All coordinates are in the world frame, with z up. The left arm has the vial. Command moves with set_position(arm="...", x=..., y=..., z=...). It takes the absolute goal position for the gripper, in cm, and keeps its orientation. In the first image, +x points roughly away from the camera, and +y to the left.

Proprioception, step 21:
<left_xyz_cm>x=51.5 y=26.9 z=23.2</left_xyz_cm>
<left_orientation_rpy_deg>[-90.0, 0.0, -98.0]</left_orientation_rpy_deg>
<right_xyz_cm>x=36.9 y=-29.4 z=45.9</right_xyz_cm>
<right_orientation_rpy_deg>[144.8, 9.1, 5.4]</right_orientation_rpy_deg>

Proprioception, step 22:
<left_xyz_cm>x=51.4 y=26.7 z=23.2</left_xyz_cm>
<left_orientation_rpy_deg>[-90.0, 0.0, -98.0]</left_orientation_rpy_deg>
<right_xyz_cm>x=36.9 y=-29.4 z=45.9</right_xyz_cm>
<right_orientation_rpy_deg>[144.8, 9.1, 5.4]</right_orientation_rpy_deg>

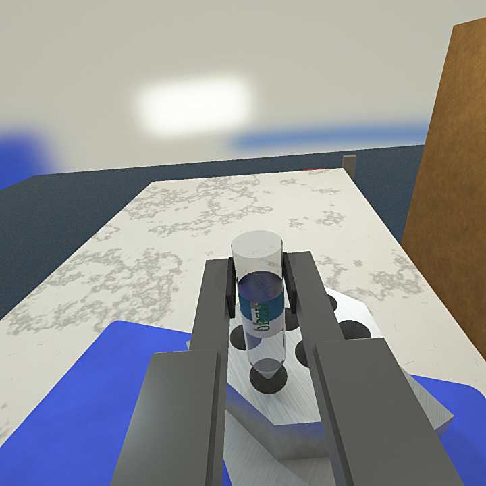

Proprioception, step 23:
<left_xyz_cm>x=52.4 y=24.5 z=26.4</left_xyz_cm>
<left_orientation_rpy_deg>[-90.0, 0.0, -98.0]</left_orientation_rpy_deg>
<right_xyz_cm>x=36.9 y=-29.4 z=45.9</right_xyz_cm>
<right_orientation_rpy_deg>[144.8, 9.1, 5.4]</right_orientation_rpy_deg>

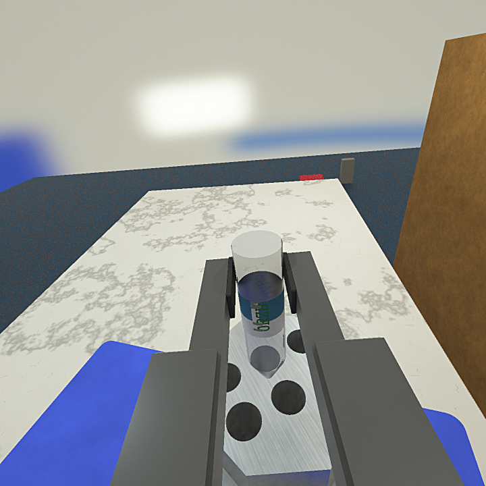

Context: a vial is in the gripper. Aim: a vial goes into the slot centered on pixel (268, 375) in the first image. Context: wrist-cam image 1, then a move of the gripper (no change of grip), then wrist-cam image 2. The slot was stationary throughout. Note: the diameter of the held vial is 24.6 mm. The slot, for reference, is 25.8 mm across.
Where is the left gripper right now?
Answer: x=52.4 y=24.5 z=26.4
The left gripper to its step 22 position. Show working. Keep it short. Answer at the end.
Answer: Now at x=52.4 y=24.5 z=26.4
Move by x=-1.0 y=2.2 z=-3.2
x: 52.4 - 1.0 = 51.4
y: 24.5 + 2.2 = 26.7
z: 26.4 - 3.2 = 23.2
So: set_position(arm="left", x=51.4, y=26.7, z=23.2)
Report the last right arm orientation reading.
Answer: [144.8, 9.1, 5.4]
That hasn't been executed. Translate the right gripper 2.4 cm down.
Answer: set_position(arm="right", x=36.9, y=-29.4, z=43.5)
